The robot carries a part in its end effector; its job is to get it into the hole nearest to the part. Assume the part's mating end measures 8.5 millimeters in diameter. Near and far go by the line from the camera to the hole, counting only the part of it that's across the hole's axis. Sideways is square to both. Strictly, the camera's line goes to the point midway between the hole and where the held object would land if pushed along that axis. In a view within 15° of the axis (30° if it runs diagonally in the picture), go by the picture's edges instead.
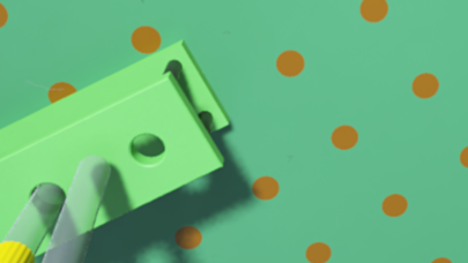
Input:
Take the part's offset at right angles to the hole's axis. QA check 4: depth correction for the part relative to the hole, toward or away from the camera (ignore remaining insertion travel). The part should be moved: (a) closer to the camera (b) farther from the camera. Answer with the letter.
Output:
a

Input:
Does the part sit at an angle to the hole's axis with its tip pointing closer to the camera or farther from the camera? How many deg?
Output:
closer, 8.4°

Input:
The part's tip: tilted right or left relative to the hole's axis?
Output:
left

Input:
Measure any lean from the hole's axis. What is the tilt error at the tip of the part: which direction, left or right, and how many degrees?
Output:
Left, 4.6°
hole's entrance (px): (147, 150)
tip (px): (95, 166)
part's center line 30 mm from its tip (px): (69, 244)
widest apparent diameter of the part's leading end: 29 px
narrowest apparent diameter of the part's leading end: 22 px
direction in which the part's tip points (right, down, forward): [-0.11, -0.45, 0.88]
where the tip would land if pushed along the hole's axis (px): (99, 159)
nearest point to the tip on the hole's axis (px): (144, 157)
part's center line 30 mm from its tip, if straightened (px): (64, 226)
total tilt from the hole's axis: 9.6°
